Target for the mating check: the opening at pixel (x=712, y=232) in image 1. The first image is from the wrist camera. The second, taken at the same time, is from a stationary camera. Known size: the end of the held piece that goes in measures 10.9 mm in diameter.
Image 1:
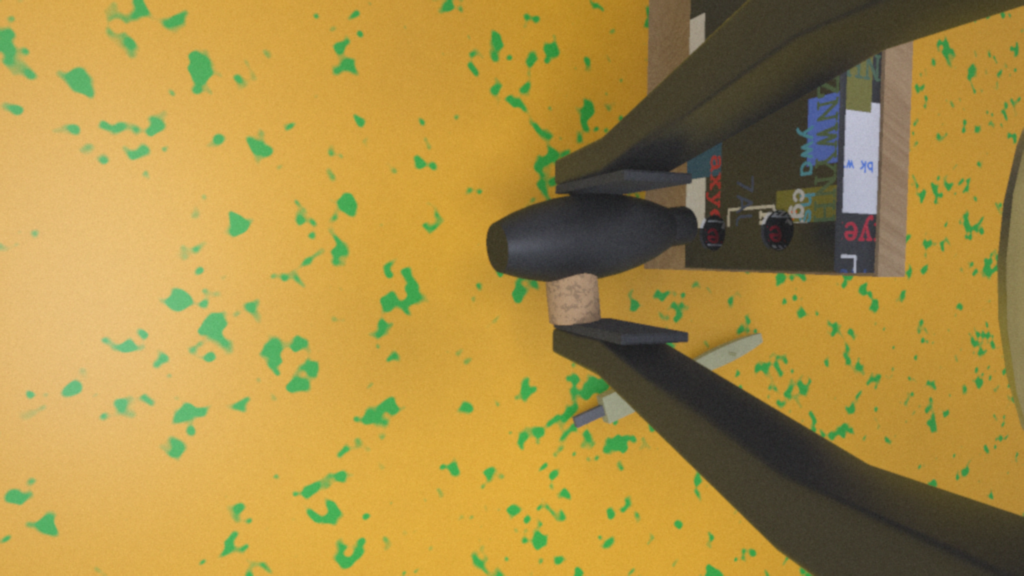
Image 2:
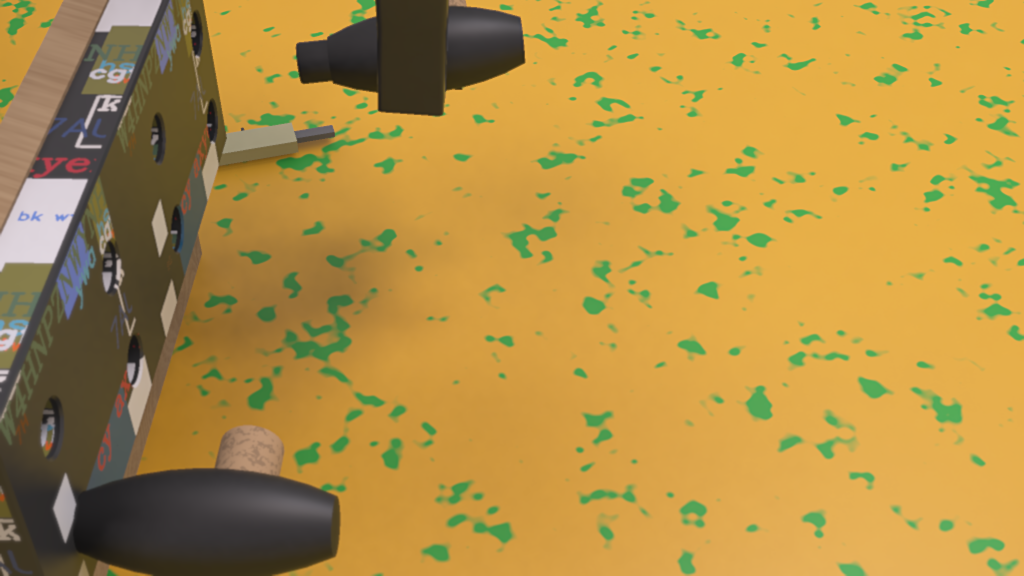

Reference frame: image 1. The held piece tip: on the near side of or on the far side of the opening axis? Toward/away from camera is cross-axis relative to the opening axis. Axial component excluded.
Near side

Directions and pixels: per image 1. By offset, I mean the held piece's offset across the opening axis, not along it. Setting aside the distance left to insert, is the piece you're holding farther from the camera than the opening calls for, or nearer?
Nearer

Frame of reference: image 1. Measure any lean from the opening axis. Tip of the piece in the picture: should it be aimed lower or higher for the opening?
lower

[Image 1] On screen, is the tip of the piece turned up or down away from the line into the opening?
up

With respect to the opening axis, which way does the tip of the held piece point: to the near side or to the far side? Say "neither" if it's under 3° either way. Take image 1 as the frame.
Far side

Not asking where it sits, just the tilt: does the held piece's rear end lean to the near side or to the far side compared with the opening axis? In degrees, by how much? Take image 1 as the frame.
Near side, 3.7°

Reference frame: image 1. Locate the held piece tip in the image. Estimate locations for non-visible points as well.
(685, 225)

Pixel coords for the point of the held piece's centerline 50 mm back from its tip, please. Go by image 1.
(529, 243)

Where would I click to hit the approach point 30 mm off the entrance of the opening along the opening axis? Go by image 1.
(633, 230)

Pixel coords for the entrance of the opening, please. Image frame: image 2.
(212, 121)

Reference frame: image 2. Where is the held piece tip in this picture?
(299, 63)

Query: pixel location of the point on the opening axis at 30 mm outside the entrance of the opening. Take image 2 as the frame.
(322, 122)

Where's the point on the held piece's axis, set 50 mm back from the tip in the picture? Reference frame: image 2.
(488, 43)

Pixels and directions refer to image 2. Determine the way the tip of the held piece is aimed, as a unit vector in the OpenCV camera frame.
[-0.99, 0.11, -0.03]

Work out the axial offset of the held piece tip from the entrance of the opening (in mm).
25.8 mm

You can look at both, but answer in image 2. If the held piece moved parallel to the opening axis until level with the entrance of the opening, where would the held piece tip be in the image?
(201, 62)

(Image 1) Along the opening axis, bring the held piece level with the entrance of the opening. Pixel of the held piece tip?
(756, 227)

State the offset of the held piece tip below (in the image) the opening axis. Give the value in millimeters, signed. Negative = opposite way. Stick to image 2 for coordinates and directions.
-15.5

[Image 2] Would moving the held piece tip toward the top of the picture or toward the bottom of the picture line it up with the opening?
Down

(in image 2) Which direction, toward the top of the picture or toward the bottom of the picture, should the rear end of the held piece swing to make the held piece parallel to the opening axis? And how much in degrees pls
Down, 6.6°

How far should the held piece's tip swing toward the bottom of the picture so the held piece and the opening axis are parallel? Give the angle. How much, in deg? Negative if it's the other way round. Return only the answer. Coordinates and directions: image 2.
-6.6
